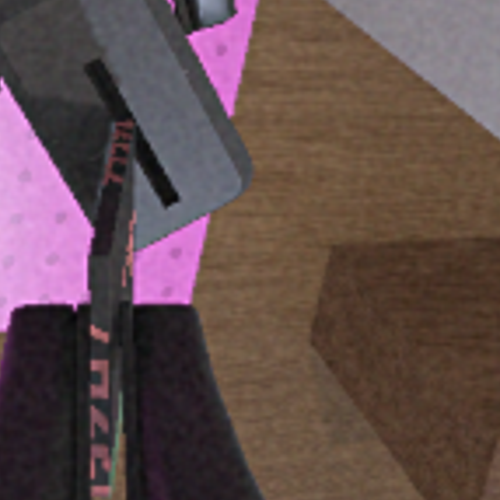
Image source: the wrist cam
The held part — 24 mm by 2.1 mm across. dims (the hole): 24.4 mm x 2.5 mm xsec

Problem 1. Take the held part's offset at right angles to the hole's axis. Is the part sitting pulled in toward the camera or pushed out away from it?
Pushed out away from the camera, 7.2 mm.

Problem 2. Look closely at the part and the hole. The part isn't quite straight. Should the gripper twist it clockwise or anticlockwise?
anticlockwise

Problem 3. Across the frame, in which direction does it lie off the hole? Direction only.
left

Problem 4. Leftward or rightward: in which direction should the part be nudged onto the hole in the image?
Rightward

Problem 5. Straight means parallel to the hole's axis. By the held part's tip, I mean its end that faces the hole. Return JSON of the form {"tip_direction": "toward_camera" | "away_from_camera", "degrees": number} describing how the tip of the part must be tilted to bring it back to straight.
{"tip_direction": "toward_camera", "degrees": 15.8}

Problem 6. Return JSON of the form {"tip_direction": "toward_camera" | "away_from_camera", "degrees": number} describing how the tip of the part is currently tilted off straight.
{"tip_direction": "away_from_camera", "degrees": 15.8}

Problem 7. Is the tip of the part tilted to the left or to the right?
The tip is tilted to the right.

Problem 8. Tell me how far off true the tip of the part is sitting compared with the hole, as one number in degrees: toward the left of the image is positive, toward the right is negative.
-12.4°

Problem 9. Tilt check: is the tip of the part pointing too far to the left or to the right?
right
